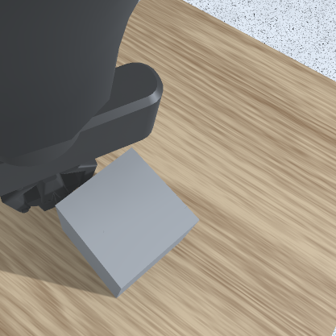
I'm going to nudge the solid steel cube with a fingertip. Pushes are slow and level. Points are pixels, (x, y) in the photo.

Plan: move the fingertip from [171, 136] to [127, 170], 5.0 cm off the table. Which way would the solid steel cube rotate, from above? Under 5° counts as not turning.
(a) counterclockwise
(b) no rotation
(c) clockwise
a
